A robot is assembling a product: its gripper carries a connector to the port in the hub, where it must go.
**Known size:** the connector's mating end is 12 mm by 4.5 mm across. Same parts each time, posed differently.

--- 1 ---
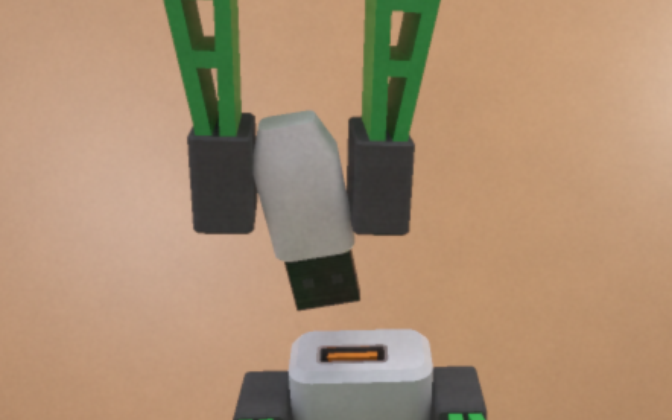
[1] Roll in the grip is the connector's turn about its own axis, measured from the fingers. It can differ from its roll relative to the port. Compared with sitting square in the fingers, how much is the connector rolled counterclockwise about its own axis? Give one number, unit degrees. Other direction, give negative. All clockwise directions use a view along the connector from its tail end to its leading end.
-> -3
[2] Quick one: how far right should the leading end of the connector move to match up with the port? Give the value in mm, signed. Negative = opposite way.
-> 4.0
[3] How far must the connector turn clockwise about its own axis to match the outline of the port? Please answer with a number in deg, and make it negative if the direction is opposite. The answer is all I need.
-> 1
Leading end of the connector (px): [329, 300]
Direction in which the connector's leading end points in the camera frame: [0.13, 0.82, 0.55]

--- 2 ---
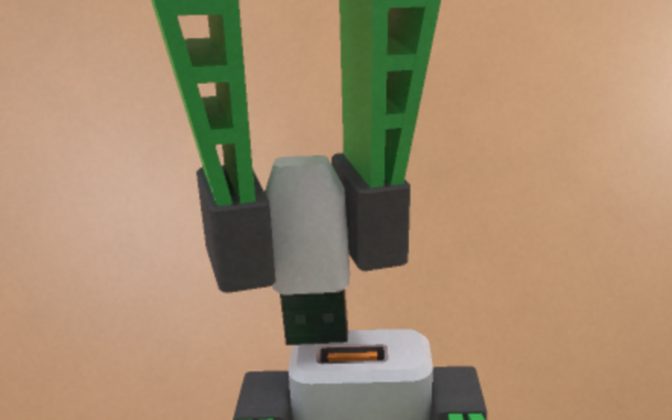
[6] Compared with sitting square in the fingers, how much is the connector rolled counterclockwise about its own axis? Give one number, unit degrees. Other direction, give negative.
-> -18
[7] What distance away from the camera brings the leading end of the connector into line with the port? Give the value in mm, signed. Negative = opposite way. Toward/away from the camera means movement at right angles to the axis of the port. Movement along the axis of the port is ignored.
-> -1.3
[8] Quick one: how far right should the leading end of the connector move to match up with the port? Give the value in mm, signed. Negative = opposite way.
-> 6.6
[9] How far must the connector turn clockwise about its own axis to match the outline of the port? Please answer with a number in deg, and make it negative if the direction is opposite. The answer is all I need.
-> 0
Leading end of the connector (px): [317, 339]
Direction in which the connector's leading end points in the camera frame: [0.02, 0.90, 0.43]

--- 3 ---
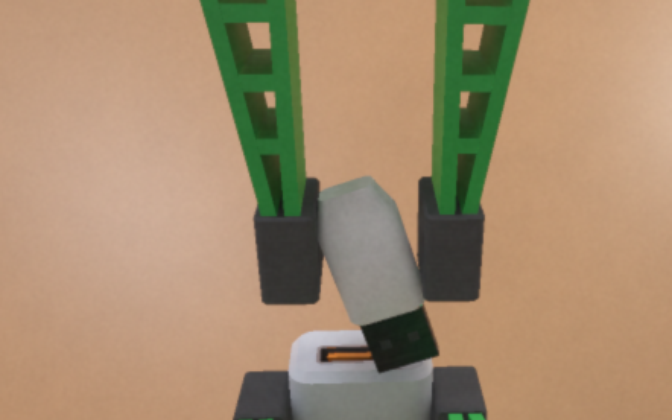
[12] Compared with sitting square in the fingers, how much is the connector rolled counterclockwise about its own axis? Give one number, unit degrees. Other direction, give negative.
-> -1
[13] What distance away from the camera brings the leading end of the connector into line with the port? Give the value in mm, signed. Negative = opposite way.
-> 6.1
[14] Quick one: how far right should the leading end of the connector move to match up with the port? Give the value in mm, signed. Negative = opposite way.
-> -10.8
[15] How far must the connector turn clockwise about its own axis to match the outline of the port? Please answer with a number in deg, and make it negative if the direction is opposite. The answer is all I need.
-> 0
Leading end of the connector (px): [408, 359]
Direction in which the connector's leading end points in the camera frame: [0.29, 0.84, 0.45]

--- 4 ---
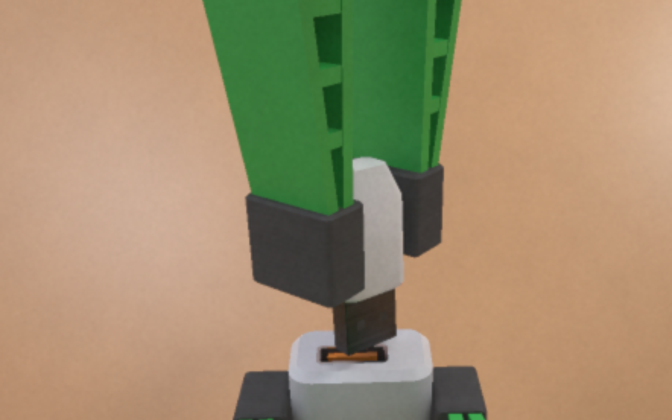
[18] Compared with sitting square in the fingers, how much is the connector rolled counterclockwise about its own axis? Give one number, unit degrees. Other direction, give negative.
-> -15
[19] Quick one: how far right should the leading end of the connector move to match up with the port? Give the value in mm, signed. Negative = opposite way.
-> -2.8
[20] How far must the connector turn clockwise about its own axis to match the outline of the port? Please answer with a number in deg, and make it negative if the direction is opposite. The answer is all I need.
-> 37
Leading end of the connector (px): [366, 342]
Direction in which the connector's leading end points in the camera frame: [0.01, 0.90, 0.43]

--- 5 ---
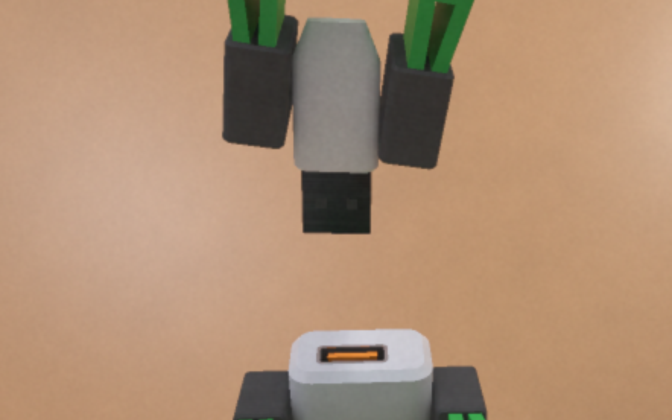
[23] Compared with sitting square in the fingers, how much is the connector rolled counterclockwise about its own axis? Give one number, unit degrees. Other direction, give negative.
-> -1
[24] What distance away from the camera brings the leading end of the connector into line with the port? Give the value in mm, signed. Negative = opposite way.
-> -0.7
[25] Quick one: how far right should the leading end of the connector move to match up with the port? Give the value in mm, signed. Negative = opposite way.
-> 2.0
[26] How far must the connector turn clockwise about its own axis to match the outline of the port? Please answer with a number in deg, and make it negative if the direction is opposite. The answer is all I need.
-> 0
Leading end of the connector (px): [337, 230]
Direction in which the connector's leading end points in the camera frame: [-0.05, 0.90, 0.44]

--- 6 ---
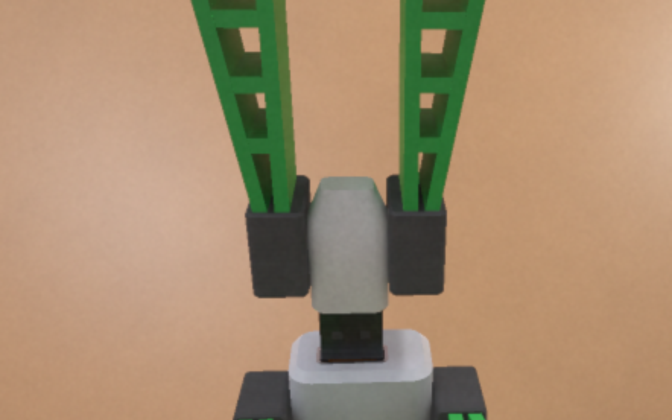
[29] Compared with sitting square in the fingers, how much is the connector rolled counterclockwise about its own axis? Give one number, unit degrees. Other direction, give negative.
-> 0
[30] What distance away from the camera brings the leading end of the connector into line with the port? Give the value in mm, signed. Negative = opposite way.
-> 0.0
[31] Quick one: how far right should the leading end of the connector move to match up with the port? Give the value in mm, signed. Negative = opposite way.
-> 0.0
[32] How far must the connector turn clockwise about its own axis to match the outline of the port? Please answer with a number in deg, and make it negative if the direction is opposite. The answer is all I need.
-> 0
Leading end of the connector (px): [352, 353]
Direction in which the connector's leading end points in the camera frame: [-0.02, 0.86, 0.50]

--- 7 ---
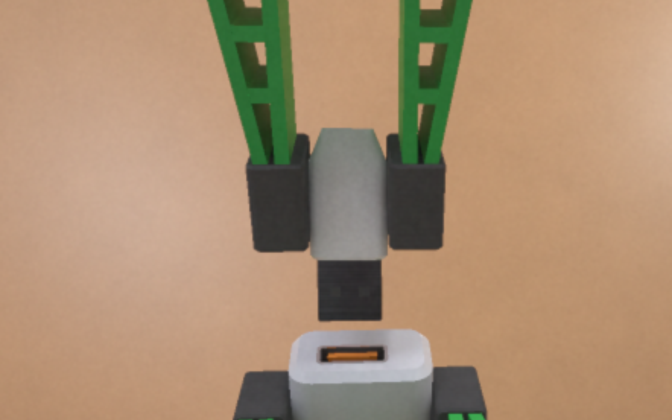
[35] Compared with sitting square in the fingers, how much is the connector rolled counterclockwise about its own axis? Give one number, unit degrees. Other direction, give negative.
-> 0
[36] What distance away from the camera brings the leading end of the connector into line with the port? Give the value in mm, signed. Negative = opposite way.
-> 0.0
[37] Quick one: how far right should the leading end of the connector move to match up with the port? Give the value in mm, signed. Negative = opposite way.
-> 0.1
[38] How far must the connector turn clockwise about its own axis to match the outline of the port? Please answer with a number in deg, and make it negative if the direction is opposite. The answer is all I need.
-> 0
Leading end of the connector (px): [350, 318]
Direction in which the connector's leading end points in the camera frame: [-0.01, 0.98, 0.21]

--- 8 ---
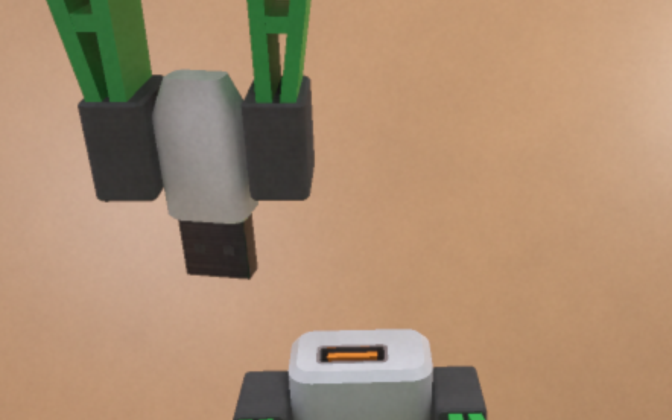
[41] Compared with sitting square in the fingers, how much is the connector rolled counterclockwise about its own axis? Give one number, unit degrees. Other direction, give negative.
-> -12
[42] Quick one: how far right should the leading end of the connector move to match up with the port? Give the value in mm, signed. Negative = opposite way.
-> 22.8
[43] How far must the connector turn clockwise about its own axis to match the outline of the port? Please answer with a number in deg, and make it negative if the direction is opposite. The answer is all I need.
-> -12
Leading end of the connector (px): [222, 272]
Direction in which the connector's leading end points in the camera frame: [-0.01, 0.86, 0.50]
